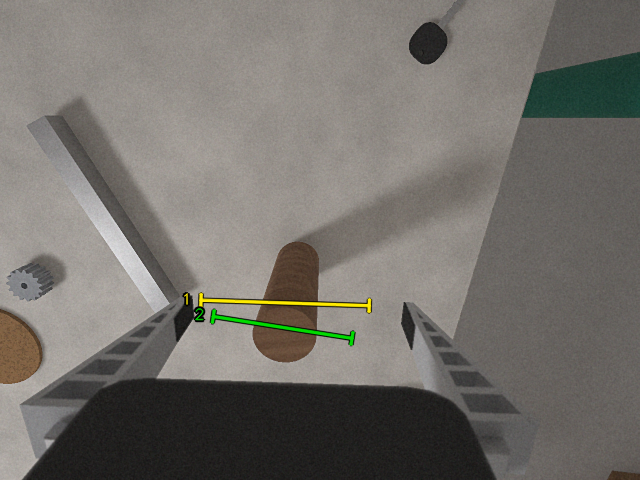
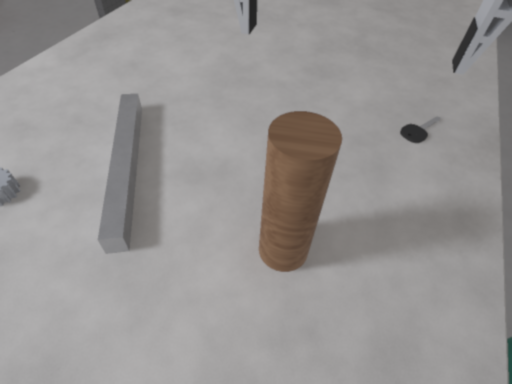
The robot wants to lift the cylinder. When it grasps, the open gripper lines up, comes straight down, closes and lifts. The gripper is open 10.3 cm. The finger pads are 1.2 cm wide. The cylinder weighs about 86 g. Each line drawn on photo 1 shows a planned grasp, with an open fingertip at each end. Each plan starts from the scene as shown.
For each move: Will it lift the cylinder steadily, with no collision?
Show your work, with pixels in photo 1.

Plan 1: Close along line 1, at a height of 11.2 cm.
Open fingertips: [200, 300] and [369, 305]
Way in: clear.
The fingers overlap it by 0.7 cm from their tips.
They meet a corner or a slope.
That's too steep for friction to hold.
Answer: No.

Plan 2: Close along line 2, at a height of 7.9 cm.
Open fingertips: [213, 316] and [351, 338]
Way in: clear.
The fingers overlap it by 4.0 cm from their tips.
They only catch its edge, so the first finger pushes it aside.
Answer: No.
